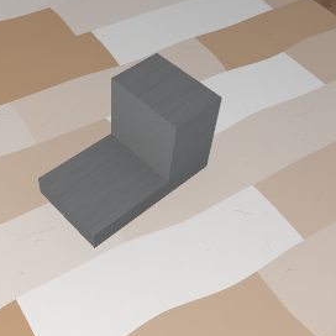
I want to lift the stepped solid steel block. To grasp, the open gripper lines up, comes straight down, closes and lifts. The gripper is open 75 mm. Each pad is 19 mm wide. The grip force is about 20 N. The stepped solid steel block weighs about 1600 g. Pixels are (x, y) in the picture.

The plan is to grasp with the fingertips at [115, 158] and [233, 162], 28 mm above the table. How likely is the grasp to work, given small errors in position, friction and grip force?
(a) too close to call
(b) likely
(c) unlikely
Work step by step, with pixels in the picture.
Way in: clear.
The fingers overlap it by 37 mm from their tips.
They meet a corner or a slope.
That's too steep for friction to hold.
Answer: c
